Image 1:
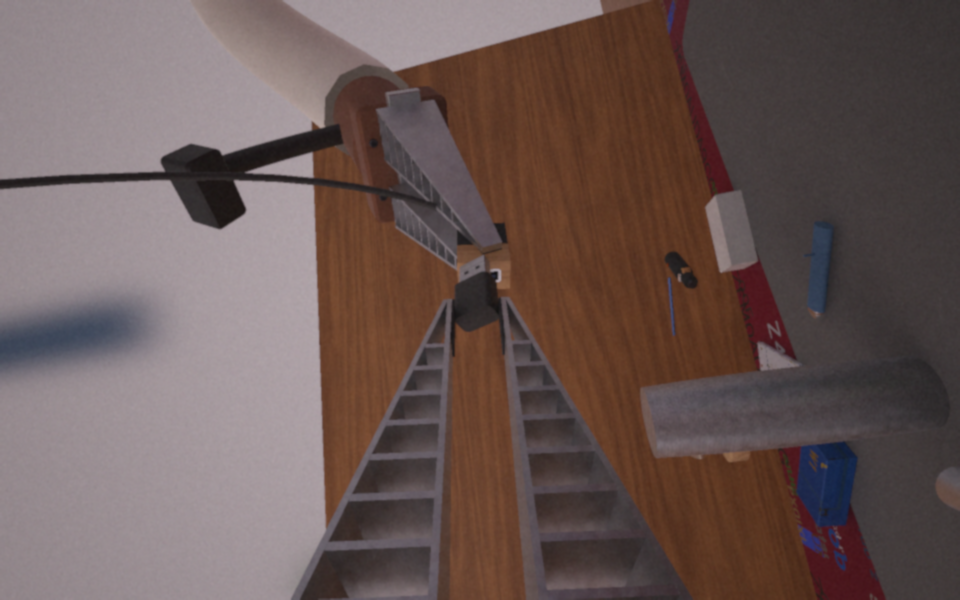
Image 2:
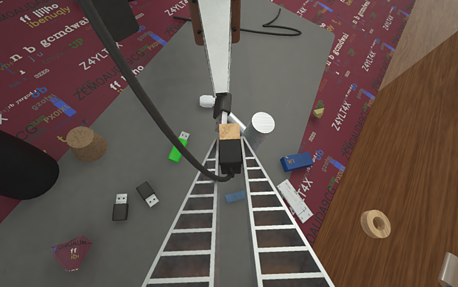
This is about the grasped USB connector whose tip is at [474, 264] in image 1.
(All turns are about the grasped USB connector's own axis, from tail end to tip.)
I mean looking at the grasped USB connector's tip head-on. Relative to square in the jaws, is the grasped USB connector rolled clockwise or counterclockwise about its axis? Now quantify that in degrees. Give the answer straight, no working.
clockwise, 30°
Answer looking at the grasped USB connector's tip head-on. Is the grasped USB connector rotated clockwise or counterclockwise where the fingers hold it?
clockwise
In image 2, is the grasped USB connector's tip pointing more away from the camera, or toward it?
toward
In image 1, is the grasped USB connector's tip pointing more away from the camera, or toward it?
away
